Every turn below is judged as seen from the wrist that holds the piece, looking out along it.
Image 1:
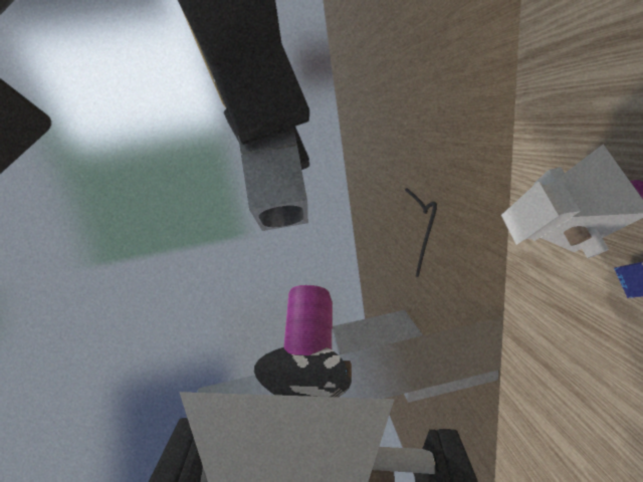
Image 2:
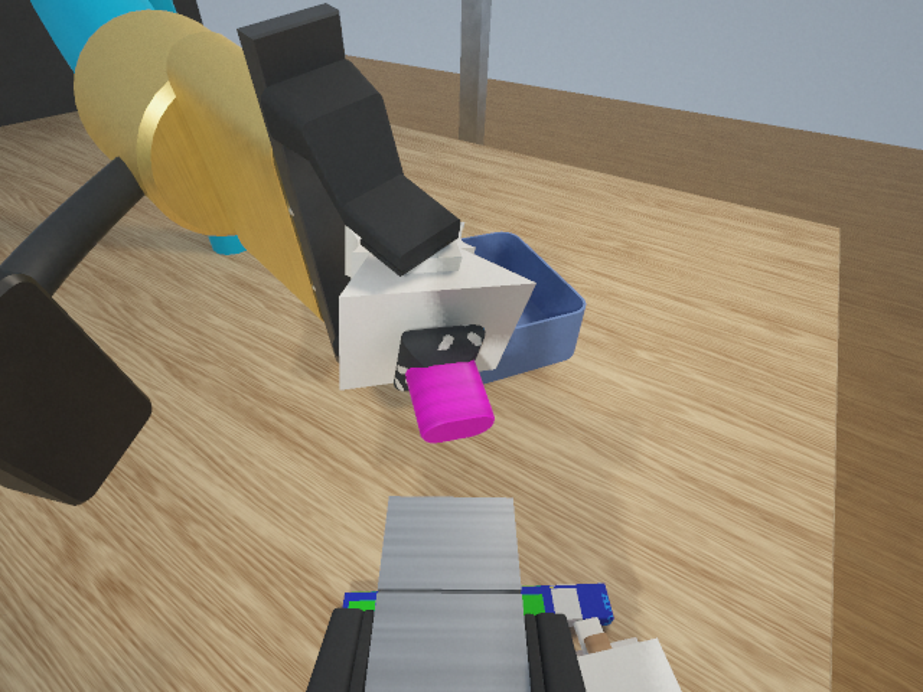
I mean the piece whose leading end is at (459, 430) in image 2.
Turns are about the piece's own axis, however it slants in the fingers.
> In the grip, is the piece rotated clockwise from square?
No
